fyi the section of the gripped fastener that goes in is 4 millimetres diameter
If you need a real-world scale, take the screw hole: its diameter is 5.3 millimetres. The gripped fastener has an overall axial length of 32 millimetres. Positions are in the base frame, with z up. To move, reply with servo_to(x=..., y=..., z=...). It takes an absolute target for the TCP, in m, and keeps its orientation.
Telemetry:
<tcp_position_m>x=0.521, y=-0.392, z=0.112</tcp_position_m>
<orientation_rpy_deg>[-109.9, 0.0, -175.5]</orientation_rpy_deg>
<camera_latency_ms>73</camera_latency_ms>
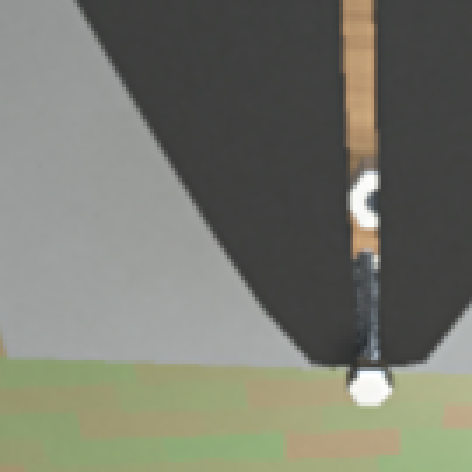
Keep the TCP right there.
servo_to(x=0.521, y=-0.392, z=0.112)
